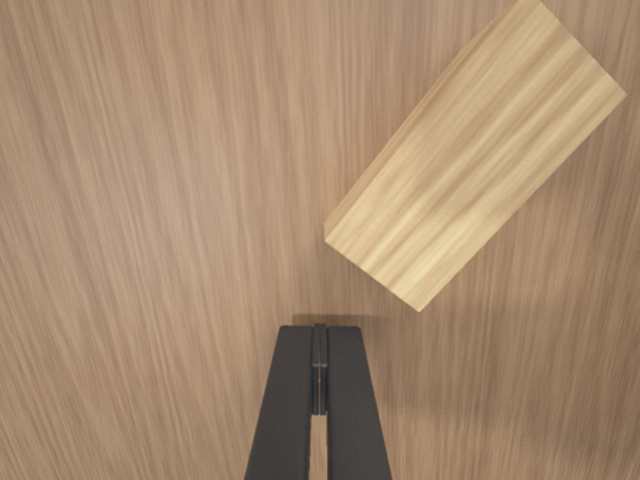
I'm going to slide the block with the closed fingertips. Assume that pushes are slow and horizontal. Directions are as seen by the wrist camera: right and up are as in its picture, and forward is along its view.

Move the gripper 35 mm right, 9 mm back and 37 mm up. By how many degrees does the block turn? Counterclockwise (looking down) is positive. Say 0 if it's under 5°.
24

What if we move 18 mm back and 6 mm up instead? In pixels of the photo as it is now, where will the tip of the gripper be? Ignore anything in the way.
(319, 352)
